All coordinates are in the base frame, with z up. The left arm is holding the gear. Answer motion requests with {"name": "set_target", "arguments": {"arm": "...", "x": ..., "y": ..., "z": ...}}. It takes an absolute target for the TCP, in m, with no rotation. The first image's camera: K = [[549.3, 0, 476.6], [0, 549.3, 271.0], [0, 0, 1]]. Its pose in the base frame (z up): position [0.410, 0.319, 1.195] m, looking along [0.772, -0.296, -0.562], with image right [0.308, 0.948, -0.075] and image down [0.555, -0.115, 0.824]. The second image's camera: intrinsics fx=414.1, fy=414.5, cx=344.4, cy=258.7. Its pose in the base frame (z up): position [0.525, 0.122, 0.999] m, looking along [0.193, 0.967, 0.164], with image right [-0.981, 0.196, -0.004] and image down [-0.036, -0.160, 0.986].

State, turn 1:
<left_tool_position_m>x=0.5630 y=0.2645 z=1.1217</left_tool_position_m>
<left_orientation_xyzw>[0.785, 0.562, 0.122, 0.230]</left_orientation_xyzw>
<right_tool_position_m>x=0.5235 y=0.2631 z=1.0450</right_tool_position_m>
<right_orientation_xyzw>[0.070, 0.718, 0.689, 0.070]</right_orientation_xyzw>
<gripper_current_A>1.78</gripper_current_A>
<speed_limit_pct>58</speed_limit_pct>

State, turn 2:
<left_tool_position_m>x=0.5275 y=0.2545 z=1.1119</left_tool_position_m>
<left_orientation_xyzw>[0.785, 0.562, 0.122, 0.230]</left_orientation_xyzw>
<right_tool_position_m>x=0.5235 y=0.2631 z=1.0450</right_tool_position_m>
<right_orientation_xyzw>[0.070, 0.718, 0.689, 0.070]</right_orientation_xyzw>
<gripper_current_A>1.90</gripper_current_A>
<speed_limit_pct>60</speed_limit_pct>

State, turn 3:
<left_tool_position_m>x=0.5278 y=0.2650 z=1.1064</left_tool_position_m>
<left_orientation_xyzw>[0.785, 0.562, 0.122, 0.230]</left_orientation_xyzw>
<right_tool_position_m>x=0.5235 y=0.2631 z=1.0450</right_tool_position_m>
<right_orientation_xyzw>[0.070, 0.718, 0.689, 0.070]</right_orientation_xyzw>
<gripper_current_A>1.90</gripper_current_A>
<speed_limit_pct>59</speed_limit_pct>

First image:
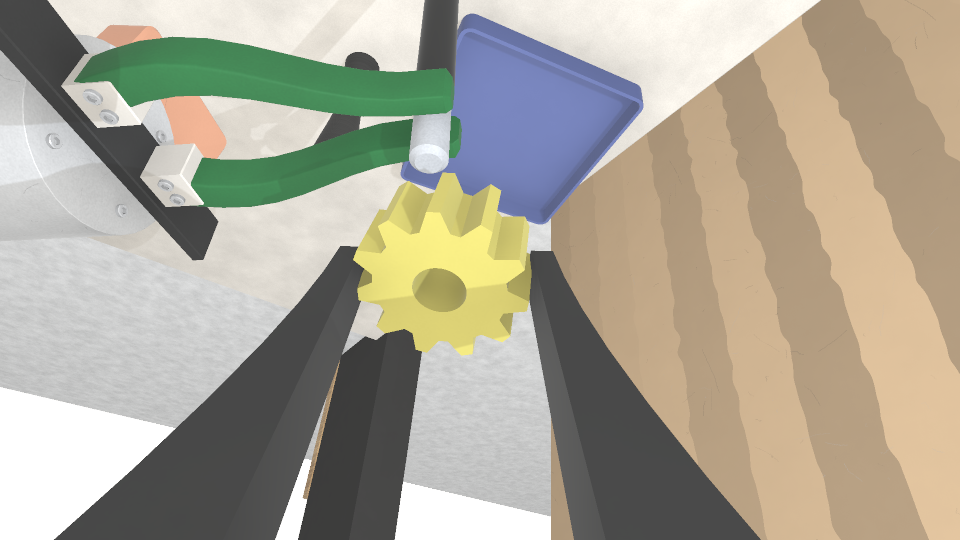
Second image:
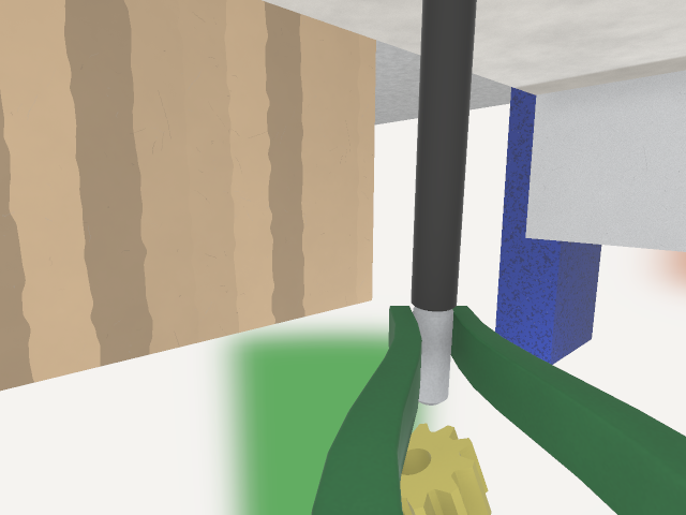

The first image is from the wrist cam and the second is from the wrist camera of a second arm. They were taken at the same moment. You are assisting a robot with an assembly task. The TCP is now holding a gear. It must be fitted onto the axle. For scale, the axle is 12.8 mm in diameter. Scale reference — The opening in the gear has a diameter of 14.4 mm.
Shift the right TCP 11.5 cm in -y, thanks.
{"name": "set_target", "arguments": {"arm": "right", "x": 0.5235, "y": 0.1481, "z": 1.0450}}
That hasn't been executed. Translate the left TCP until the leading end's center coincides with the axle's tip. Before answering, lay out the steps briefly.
Now at x=0.5278 y=0.2650 z=1.1064
Move by x=-0.0048 y=-0.0100 z=-0.0313
x: 0.5278 - 0.0048 = 0.5230
y: 0.2650 - 0.0100 = 0.2550
z: 1.1064 - 0.0313 = 1.0751
So: {"name": "set_target", "arguments": {"arm": "left", "x": 0.5230, "y": 0.2550, "z": 1.0751}}
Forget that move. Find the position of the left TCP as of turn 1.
x=0.5630 y=0.2645 z=1.1217
